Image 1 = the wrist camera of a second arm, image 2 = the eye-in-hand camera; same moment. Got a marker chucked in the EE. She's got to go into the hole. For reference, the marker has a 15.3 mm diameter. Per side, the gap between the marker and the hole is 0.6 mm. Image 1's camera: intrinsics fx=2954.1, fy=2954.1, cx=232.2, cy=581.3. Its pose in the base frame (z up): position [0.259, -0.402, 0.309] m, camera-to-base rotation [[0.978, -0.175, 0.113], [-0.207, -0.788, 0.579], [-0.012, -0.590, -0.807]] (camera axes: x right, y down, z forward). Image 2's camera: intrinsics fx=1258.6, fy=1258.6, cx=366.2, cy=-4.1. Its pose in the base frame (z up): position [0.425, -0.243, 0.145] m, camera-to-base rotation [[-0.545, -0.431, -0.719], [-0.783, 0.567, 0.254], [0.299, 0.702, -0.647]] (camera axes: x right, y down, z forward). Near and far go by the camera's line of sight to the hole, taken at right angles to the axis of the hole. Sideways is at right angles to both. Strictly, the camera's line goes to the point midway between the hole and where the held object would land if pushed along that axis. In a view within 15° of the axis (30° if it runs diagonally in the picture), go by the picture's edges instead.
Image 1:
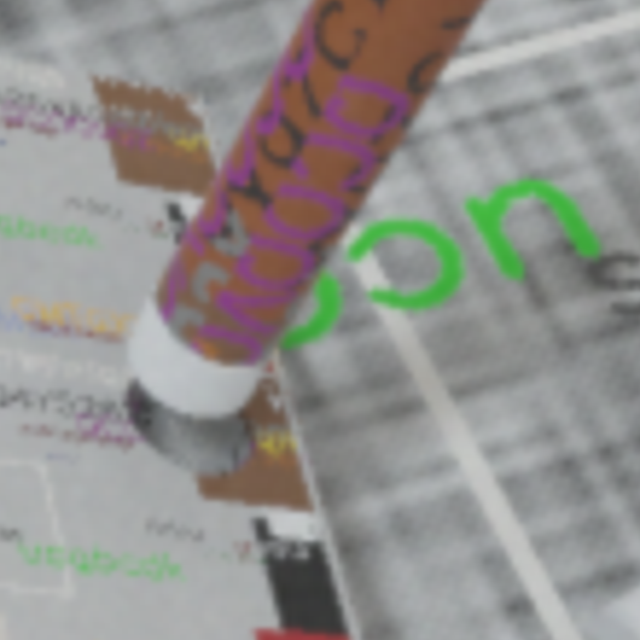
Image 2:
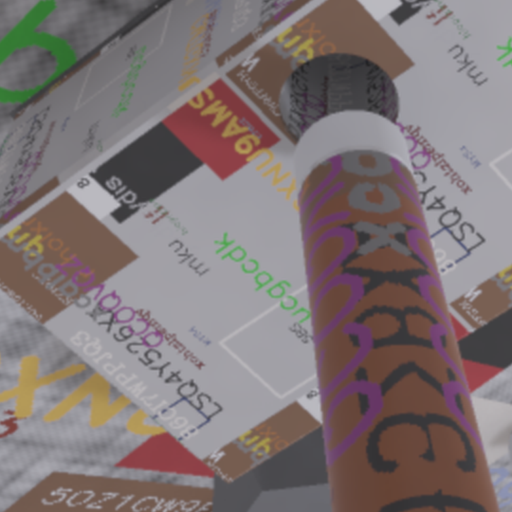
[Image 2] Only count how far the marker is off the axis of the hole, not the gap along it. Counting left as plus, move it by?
1 mm
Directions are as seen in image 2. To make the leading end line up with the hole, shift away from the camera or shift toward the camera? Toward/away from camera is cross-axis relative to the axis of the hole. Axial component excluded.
Toward
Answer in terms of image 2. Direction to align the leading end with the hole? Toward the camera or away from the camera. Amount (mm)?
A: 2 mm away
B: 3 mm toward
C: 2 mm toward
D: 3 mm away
B
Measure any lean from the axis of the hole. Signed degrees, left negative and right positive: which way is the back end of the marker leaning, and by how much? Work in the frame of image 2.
+5°
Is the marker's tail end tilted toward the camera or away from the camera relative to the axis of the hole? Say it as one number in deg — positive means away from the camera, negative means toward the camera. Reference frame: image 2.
2
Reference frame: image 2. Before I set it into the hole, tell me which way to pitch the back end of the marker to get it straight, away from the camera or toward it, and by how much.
Toward the camera by 2°
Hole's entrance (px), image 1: (190, 419)
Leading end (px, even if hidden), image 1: (187, 368)
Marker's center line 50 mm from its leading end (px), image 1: (361, 63)
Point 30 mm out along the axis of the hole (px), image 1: (305, 243)
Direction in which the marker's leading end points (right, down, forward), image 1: [-0.37, 0.57, 0.74]
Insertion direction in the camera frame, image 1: [-0.43, 0.61, 0.67]
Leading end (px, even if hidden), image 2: (350, 155)
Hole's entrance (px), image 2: (339, 106)
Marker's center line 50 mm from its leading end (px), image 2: (402, 443)
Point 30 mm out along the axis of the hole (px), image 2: (339, 238)
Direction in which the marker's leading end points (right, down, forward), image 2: [-0.11, -0.46, 0.88]
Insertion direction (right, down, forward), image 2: [-0.02, -0.43, 0.90]
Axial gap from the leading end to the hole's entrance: 7 mm
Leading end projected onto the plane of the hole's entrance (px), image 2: (349, 127)
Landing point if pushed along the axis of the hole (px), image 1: (161, 408)
